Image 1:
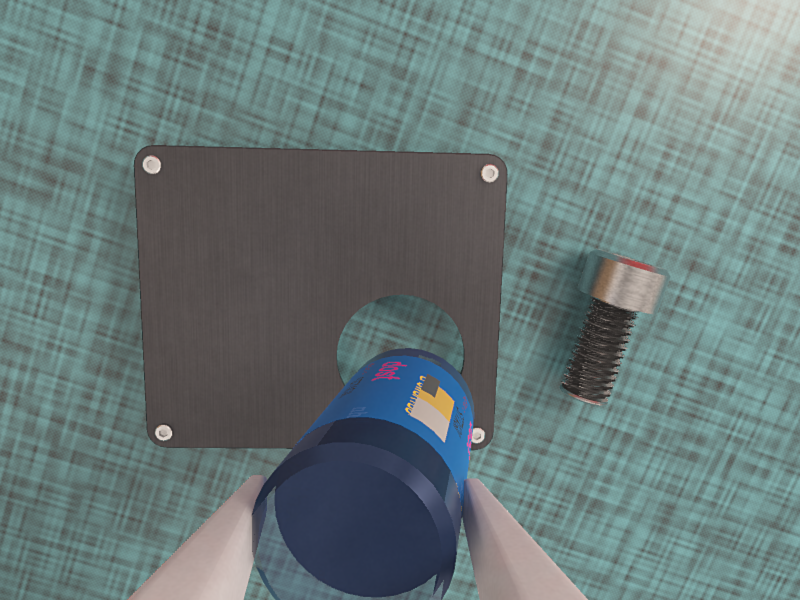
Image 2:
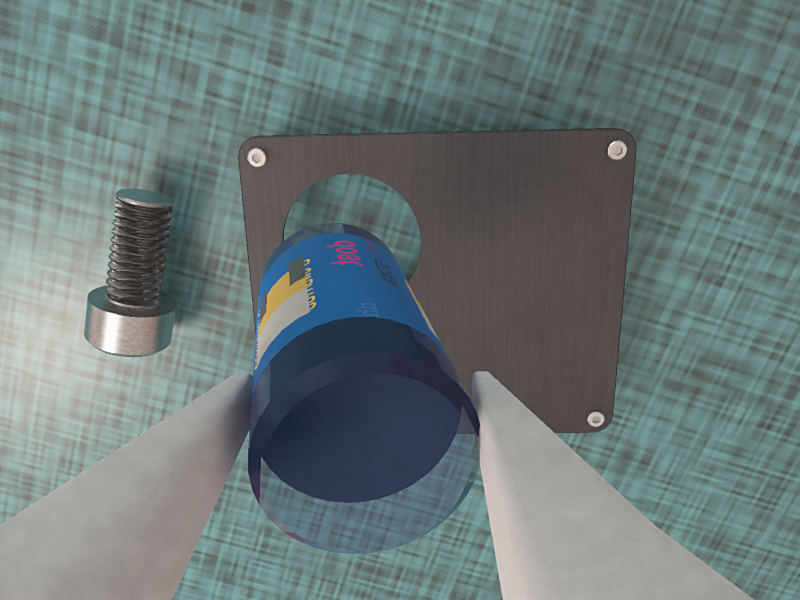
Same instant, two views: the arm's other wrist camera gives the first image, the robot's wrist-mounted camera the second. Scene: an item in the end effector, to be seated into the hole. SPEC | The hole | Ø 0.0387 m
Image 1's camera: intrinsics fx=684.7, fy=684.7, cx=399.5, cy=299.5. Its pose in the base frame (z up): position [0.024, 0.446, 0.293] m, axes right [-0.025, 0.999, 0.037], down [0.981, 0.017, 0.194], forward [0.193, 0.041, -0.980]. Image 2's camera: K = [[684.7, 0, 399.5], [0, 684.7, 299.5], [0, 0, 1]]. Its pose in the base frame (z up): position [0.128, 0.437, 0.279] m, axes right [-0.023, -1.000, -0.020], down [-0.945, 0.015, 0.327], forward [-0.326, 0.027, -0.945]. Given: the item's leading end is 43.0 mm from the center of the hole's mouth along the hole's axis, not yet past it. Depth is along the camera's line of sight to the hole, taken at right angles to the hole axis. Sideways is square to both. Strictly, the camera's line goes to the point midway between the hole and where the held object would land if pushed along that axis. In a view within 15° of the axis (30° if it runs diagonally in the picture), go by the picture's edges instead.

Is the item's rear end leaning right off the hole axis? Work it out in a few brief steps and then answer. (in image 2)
Leading end at (331, 289)
50 mm back along its center line: (356, 402)
If it were straight, that would be at (293, 393)
The difference has a component of 61.8 px right
At about 6.62 px/mm, that's 61.8 / 6.62 = 9.3 mm
Its rear end leans asin(9.3 / 50) = 11° that way, so its leading end points left
Answer: Yes
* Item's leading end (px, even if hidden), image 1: (409, 409)
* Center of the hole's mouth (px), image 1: (400, 357)
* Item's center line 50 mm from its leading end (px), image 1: (370, 499)
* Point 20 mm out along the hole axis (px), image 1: (403, 377)
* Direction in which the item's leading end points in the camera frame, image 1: [0.15, -0.15, 0.98]
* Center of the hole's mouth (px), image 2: (351, 243)
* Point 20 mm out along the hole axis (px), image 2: (344, 263)
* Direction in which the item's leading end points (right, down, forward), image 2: [-0.17, -0.36, 0.92]
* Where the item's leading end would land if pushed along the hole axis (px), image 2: (349, 241)
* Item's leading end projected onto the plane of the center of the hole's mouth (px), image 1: (402, 359)
